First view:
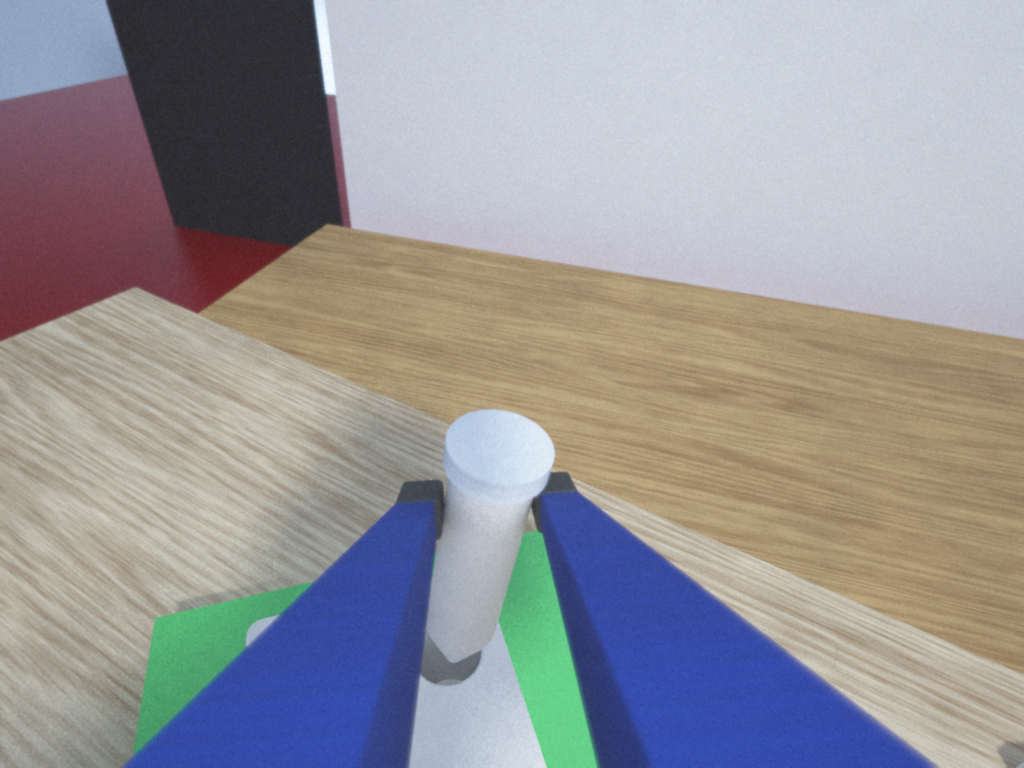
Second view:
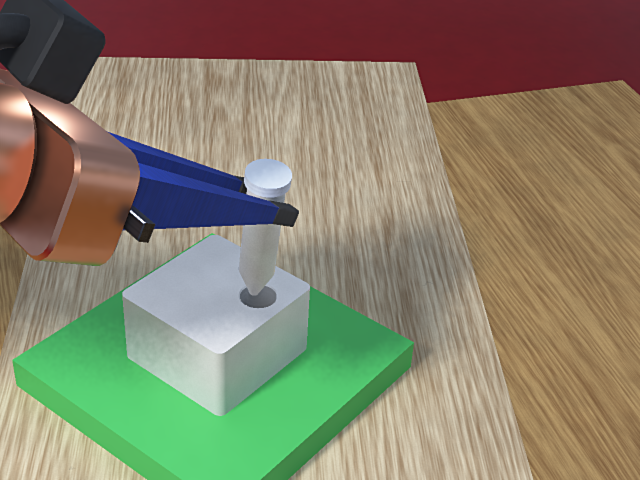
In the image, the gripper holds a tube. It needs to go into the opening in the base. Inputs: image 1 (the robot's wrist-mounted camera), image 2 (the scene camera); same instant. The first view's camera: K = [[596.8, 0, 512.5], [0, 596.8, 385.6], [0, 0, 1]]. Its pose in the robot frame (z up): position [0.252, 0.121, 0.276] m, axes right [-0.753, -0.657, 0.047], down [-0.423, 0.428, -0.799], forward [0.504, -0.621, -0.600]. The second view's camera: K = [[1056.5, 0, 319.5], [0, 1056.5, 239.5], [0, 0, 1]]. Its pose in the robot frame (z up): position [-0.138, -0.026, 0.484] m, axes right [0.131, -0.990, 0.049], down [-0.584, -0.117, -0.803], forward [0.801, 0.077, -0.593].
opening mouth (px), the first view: (447, 650)
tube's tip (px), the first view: (453, 654)
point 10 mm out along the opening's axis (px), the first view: (447, 633)
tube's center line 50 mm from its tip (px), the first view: (476, 552)
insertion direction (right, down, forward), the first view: [-0.05, 0.80, 0.60]
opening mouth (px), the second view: (258, 295)
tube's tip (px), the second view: (253, 292)
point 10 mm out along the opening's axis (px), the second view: (258, 281)
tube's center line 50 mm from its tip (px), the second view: (261, 227)
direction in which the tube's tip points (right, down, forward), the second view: [-0.13, 0.73, 0.67]
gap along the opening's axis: 5.7 mm
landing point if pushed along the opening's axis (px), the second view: (253, 300)
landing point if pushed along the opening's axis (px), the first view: (454, 664)
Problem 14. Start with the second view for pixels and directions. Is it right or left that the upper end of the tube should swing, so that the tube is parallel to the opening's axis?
left
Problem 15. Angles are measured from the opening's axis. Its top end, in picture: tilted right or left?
right
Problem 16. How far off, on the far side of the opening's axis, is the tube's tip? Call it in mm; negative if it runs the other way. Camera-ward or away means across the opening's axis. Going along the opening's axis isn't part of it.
-4.2
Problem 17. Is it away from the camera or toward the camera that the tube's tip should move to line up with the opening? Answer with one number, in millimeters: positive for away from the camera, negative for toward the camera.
4.2
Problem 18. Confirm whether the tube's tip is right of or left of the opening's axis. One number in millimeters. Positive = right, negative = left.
-2.5
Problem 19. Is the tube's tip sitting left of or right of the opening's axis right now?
left
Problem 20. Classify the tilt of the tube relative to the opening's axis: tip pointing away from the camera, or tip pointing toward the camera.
away
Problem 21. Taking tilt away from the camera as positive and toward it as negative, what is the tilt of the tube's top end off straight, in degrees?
-6°
